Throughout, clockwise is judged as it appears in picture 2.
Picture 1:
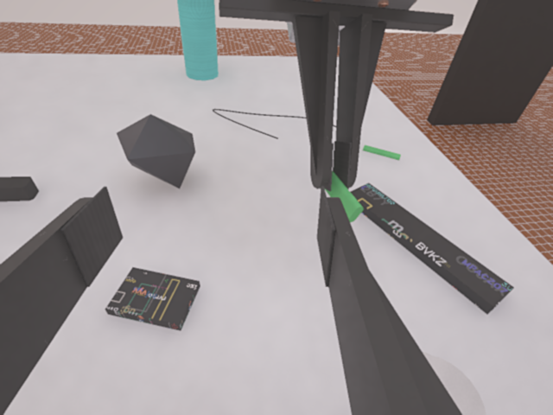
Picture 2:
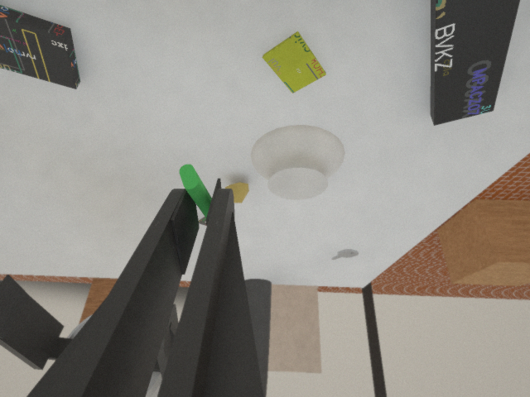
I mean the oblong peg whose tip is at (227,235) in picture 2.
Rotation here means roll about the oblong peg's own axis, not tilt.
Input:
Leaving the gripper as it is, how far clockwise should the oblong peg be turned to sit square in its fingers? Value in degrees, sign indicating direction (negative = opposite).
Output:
23

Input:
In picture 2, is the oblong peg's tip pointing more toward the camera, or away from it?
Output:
Away
